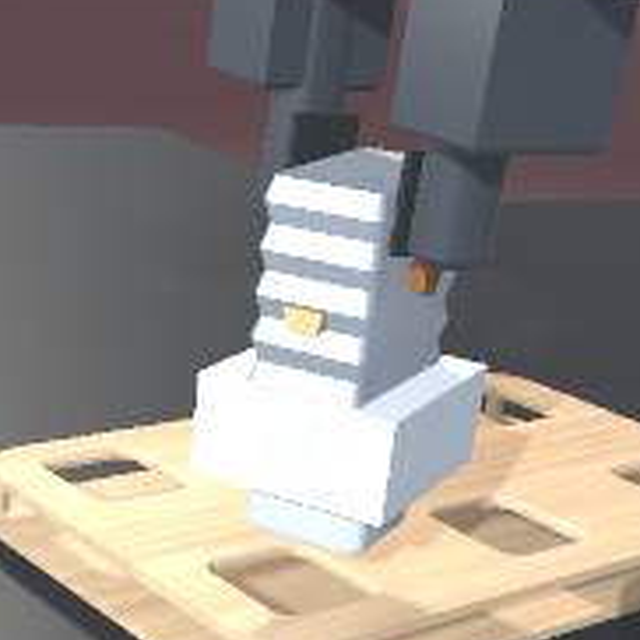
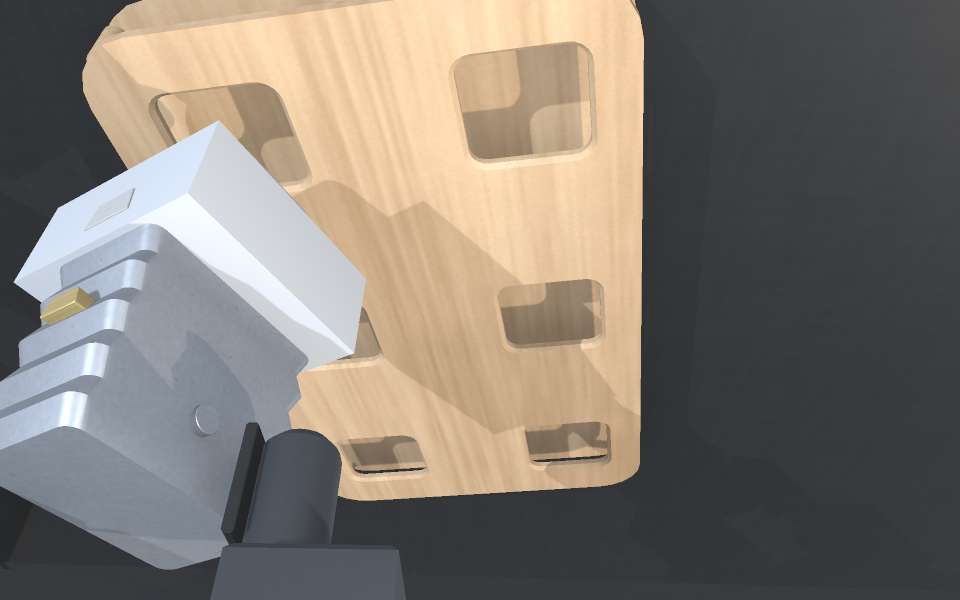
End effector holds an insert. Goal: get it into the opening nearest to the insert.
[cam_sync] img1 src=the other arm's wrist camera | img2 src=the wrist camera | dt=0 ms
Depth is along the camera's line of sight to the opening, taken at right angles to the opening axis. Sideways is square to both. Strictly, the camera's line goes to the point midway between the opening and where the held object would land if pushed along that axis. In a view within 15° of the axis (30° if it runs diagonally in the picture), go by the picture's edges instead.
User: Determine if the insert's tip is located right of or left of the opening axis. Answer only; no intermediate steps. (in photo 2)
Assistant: Right
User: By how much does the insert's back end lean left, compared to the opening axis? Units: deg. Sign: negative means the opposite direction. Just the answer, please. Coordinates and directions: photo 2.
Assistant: 1
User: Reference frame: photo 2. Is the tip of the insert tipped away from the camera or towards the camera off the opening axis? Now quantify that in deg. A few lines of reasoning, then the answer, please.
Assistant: Tip at (232,205)
50 mm back along its center line: (159,409)
If it were straight, that would be at (162,416)
The difference has a component of 5.4 px towards the camera
At about 3.32 px/mm, that's 5.4 / 3.32 = 1.6 mm
Its back end leans asin(1.6 / 50) = 2° that way, so its tip points away from the camera
So: Away, 2°
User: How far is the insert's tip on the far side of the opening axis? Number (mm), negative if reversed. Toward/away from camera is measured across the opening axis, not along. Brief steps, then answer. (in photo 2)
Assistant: Photo 2: tip at (232,205), opening at (233,145)
Photo 1: tip at (326,521), opening at (292,577)
Let g be the gap along the axis, d the offset away from photo 2's camera, and s the offset to the right in photo 2
s ≈ 3.6 mm
In photo 2 it looks 11.2 mm out along the axis: 0.65 g + 0.76 d - 0.01 s = 11.2
In photo 1 it looks 11.8 mm out along the axis: 0.91 g + 0.07 d + 0.41 s = 11.8
Solving: g = 10.9 mm, d = 5.4 mm
So: 5.4
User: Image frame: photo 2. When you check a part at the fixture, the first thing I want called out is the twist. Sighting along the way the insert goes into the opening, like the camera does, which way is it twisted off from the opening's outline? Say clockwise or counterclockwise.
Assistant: counterclockwise
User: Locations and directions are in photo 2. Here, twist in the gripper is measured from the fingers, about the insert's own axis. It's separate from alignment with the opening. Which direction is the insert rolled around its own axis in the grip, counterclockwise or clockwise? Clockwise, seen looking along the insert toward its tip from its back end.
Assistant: Counterclockwise
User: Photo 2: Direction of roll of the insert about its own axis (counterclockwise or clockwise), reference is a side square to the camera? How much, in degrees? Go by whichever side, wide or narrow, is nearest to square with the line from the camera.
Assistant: Clockwise, 34°
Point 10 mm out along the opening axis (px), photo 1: (300,530)
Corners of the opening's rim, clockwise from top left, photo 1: (203,564), (298,542), (383,590), (287,616)
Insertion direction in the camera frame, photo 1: [-0.08, 0.88, 0.47]
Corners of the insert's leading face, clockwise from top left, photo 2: (146,186), (237,138), (315,223), (228,262)
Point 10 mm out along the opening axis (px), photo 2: (222,177)
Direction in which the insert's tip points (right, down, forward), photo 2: [0.01, -0.72, 0.69]
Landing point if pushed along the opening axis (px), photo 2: (244,170)
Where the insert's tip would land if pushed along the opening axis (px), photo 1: (318,572)
